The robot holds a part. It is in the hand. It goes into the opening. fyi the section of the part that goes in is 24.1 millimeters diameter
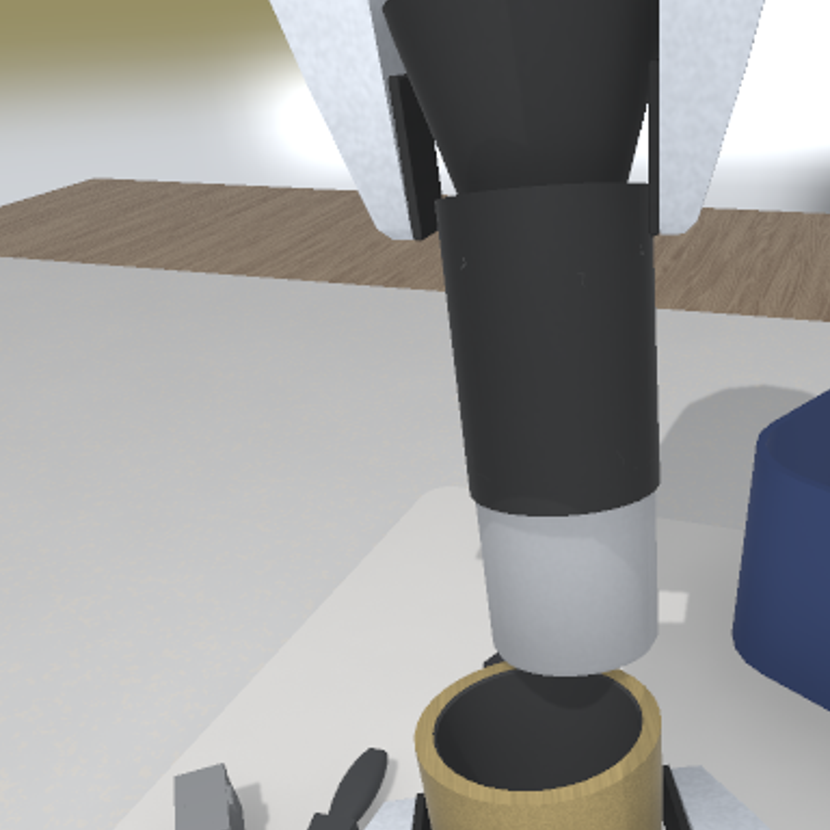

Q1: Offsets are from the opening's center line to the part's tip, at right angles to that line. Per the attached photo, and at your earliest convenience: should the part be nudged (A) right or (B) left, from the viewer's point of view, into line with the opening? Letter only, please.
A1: B
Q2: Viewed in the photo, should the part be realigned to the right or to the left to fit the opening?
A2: Left
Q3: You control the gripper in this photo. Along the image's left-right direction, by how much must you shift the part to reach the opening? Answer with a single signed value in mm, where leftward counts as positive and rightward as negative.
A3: +6.2 mm
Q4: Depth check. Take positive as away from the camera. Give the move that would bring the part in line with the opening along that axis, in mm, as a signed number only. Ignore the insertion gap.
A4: -16.3
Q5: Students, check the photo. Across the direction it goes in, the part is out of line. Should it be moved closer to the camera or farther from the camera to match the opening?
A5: Closer
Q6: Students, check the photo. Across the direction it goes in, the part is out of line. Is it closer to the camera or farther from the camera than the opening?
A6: Farther
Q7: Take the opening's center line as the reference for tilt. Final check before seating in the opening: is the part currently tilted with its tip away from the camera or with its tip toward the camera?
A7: It is tilted with its tip 5° toward the camera.
